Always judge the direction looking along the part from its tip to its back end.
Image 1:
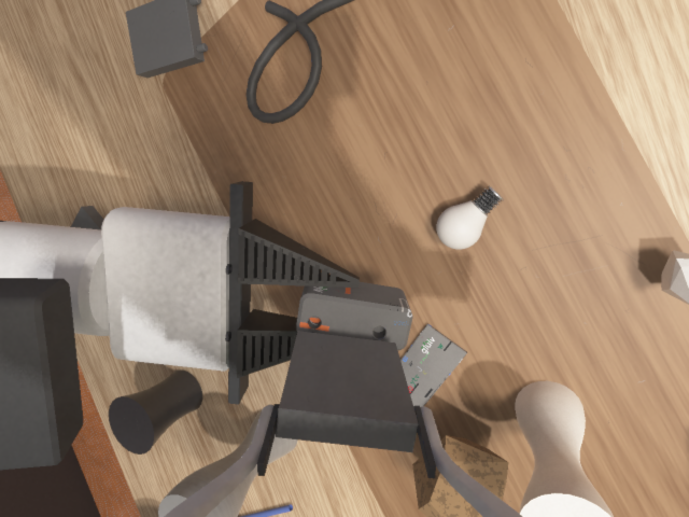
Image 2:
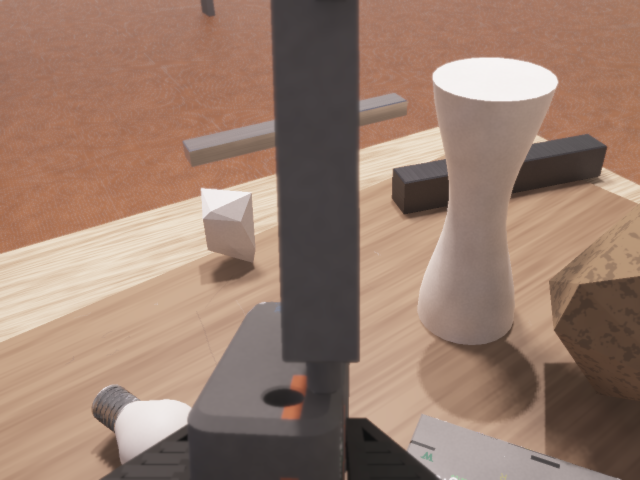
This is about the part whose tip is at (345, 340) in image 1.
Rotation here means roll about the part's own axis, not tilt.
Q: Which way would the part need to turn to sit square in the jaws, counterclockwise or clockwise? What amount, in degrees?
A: clockwise, 7 degrees

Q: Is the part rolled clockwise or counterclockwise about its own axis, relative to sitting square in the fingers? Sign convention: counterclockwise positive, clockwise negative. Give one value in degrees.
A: 7
